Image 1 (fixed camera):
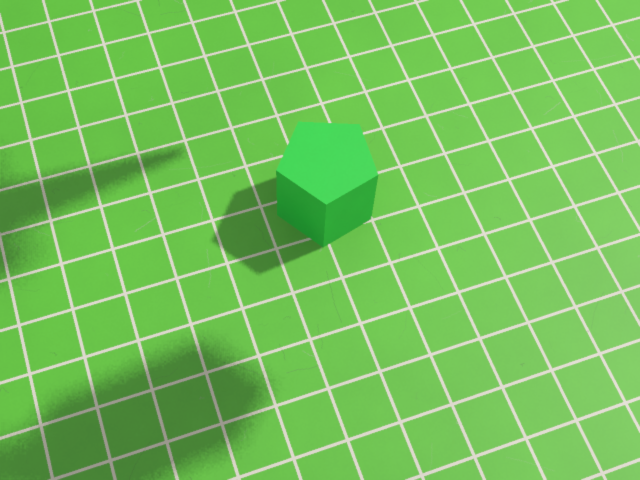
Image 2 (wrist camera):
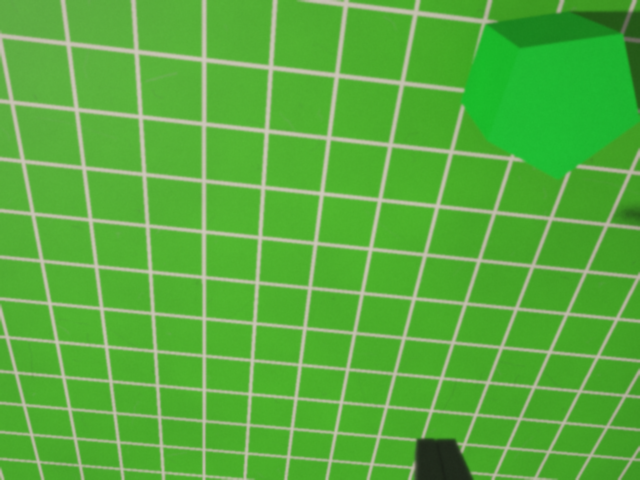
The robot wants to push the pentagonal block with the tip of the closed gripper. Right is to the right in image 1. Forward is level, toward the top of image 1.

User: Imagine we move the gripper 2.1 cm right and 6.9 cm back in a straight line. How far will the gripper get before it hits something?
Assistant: All the way
